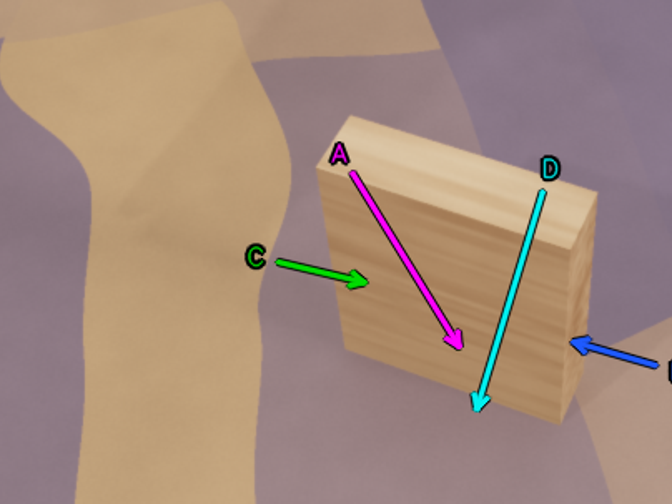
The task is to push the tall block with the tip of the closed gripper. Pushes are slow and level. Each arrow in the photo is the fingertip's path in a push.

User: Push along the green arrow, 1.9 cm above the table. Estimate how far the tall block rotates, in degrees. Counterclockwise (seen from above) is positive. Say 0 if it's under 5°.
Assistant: 0
